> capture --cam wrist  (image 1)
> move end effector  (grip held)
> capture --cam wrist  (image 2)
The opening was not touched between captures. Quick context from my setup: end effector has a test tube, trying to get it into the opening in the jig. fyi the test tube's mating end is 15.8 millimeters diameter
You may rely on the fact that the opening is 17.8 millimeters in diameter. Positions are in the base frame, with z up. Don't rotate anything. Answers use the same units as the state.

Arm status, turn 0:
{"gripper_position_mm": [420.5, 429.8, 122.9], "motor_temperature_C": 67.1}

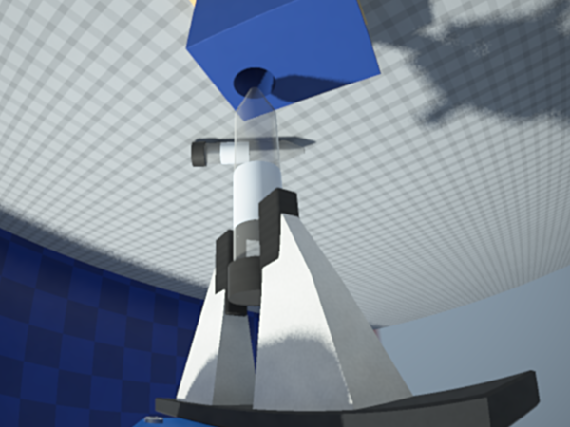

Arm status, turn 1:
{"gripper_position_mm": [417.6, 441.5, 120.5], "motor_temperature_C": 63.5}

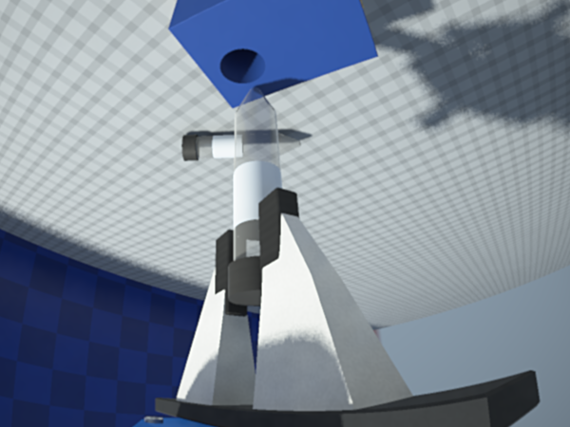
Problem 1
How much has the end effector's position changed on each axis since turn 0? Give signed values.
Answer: [-2.9, 11.7, -2.4]

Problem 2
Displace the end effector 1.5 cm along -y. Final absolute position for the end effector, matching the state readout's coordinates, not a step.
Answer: [417.6, 426.5, 120.5]

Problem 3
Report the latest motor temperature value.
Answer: 63.5 C
